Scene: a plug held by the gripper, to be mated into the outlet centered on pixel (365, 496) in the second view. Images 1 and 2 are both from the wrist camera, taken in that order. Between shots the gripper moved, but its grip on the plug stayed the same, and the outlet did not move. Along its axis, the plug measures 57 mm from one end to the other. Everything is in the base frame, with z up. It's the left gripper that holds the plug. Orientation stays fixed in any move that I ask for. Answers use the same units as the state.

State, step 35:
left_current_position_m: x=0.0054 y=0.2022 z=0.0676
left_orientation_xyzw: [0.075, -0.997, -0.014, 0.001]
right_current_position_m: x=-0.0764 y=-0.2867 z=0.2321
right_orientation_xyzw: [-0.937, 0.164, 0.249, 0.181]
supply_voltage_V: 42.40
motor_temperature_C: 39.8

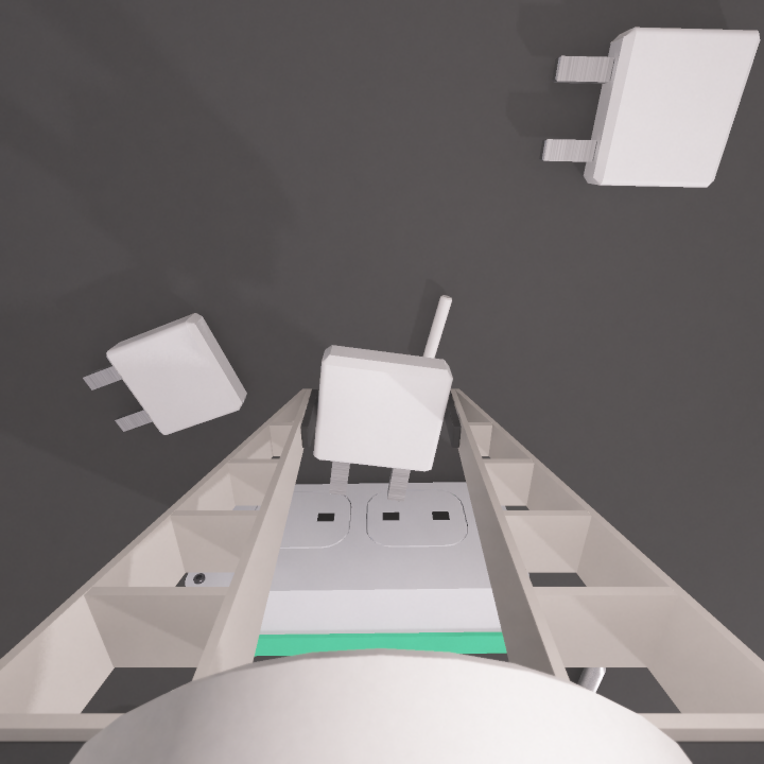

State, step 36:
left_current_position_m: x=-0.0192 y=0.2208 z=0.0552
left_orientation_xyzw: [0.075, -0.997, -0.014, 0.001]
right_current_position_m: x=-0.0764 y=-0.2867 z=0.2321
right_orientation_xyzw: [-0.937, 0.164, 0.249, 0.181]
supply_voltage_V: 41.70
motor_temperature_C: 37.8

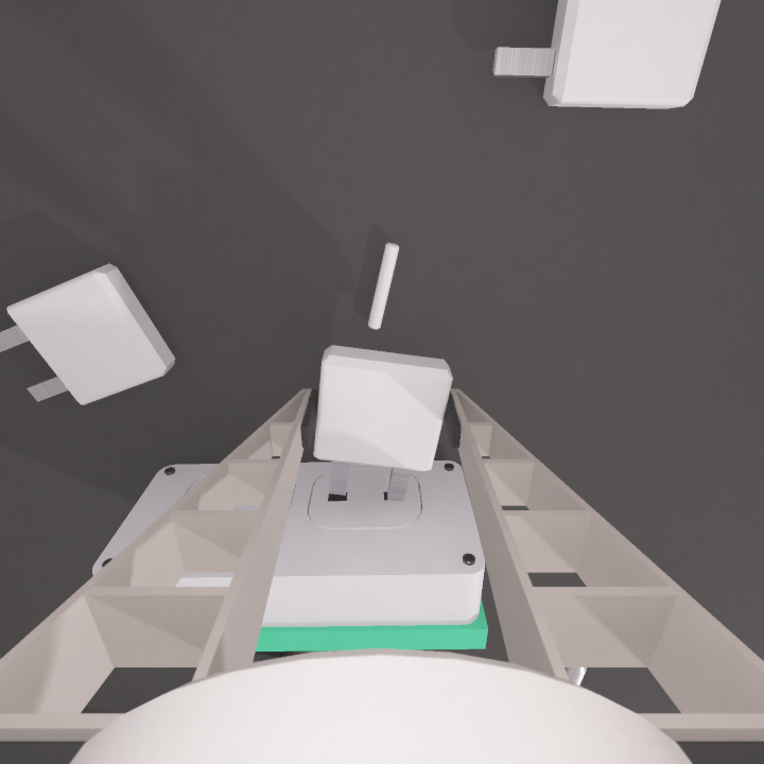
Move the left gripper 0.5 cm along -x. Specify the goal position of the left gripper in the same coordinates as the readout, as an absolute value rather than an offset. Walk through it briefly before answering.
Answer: Now at x=-0.0192 y=0.2208 z=0.0552
Move by x=-0.0050 y=0.0000 z=0.0000
x: -0.0192 - 0.0050 = -0.0242
y: 0.2208 + 0.0000 = 0.2208
z: 0.0552 + 0.0000 = 0.0552
Answer: x=-0.0242 y=0.2208 z=0.0552
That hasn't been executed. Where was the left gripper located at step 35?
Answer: x=0.0054 y=0.2022 z=0.0676
